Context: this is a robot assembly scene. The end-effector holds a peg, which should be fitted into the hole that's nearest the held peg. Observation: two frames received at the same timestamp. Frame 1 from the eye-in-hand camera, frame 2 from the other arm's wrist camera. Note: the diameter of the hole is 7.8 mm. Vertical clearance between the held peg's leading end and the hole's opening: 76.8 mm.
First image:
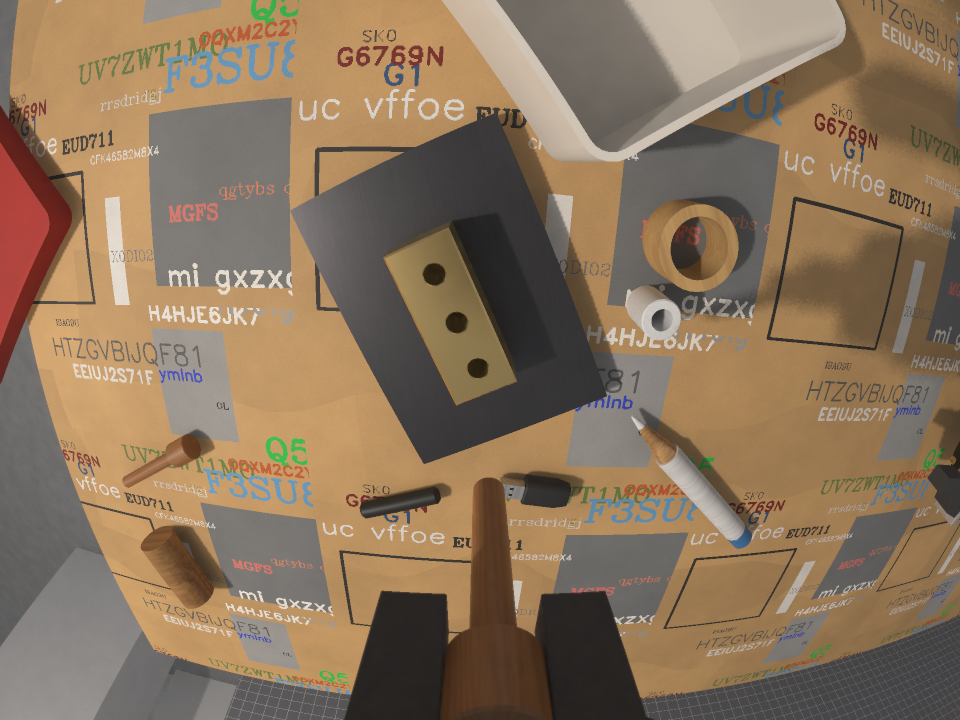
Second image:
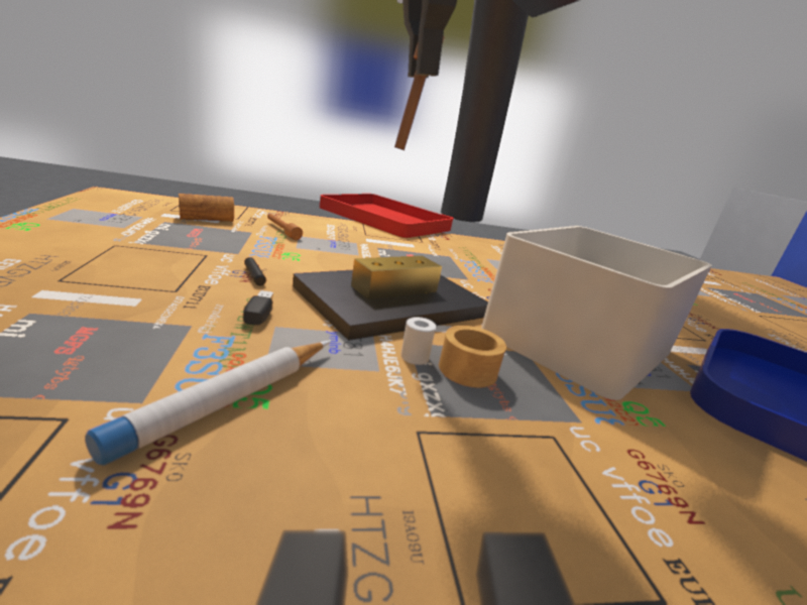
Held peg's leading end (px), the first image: [488, 491]
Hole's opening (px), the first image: [478, 368]
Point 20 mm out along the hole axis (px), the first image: [477, 392]
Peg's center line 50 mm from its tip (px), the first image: [494, 653]
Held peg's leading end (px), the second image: [399, 149]
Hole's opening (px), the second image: [377, 263]
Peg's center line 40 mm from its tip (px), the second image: [419, 80]
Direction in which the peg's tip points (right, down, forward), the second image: [-0.30, 0.88, 0.36]
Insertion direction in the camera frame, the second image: [-0.16, 0.90, 0.40]
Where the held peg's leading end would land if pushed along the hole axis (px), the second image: [381, 265]
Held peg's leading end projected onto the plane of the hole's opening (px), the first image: [485, 362]

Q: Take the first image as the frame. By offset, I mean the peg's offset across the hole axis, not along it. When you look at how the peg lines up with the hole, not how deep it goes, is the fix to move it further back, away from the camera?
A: Yes

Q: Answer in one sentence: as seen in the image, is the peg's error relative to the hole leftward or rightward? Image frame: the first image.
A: Its error is rightward.

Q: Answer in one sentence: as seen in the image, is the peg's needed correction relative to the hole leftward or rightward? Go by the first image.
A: Its needed correction is leftward.

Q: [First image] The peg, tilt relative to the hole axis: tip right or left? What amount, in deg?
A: 0°

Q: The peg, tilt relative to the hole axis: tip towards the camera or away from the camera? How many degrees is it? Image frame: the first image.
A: Away, 8°

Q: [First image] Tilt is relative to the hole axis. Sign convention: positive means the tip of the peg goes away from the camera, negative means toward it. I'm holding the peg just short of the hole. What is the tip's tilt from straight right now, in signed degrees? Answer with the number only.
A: 8

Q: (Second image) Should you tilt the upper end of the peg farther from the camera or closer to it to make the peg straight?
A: closer

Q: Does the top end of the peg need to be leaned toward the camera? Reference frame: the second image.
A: Yes
